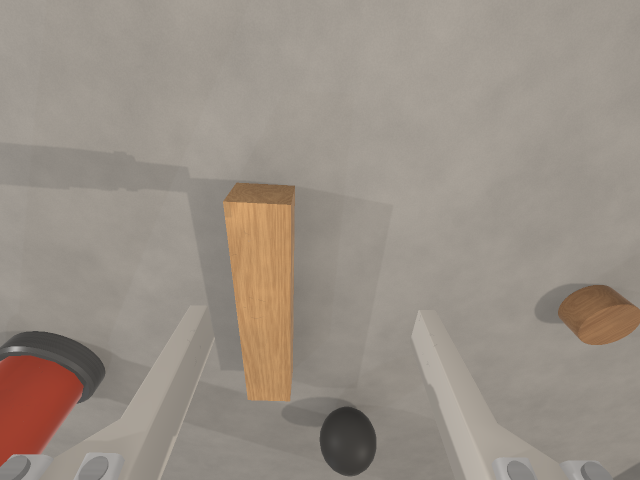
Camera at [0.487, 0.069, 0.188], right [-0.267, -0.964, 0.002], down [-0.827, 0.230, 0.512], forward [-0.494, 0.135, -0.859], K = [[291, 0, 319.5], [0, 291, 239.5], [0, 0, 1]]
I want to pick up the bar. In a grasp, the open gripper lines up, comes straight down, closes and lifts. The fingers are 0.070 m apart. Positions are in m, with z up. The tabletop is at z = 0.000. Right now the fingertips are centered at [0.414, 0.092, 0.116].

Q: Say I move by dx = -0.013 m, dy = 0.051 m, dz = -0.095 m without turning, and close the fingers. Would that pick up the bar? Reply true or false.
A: true

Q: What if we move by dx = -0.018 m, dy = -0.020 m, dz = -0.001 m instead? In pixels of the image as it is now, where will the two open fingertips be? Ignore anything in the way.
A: [285, 344] and [473, 347]

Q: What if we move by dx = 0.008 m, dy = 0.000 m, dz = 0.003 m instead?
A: [197, 312] and [413, 316]

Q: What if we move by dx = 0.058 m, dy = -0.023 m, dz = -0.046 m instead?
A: [236, 111] and [423, 116]
